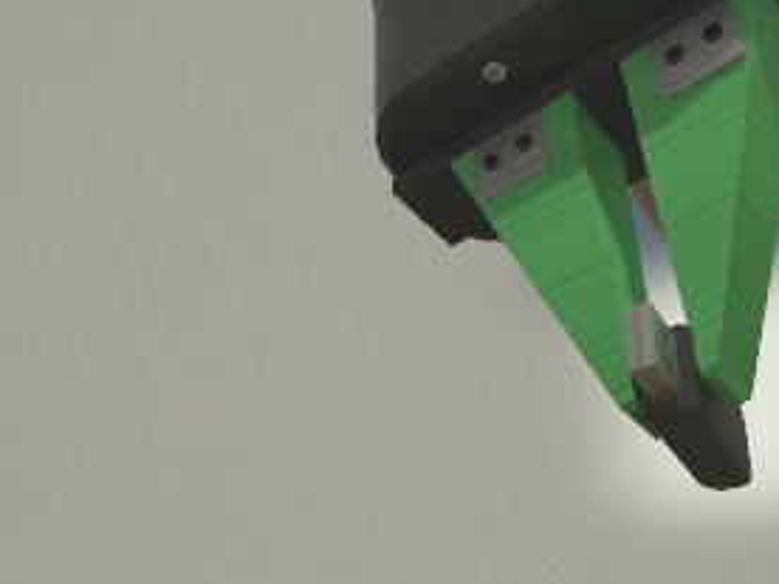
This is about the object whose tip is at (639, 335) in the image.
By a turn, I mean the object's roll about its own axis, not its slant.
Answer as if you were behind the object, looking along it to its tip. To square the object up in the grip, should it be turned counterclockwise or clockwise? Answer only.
clockwise
